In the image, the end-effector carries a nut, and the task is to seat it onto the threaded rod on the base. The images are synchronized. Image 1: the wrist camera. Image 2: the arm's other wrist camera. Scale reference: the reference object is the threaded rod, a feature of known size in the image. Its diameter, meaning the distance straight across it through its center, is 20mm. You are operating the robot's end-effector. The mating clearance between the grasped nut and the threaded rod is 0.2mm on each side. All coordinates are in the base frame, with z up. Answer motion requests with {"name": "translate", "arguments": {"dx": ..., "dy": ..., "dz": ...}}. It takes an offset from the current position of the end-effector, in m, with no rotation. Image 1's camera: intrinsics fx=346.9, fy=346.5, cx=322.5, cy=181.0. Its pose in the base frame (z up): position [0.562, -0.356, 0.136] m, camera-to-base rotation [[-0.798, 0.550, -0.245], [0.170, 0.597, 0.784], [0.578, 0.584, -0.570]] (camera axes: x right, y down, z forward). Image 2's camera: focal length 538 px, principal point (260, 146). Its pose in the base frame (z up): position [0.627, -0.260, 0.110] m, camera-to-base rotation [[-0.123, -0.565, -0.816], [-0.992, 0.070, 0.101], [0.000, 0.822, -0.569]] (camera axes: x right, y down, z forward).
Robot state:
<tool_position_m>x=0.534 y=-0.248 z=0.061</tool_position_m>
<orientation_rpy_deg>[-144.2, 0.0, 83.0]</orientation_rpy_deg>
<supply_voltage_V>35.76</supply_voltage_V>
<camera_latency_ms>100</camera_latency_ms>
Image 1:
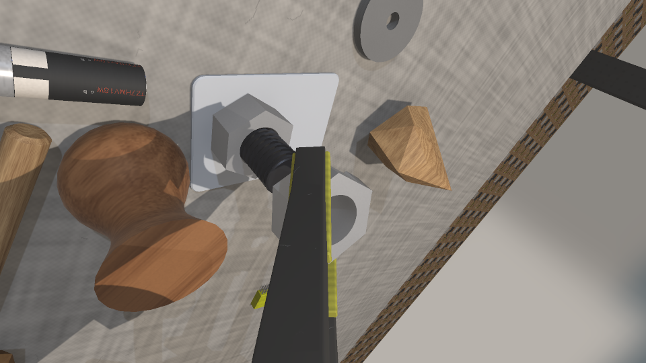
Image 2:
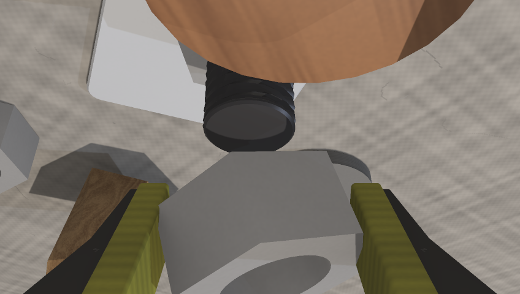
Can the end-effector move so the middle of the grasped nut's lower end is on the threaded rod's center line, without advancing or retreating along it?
{"name": "translate", "arguments": {"dx": 0.000, "dy": 0.000, "dz": 0.000}}

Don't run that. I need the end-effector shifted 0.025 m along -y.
{"name": "translate", "arguments": {"dx": 0.000, "dy": -0.025, "dz": 0.000}}

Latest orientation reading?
[-144.2, 0.0, 83.0]
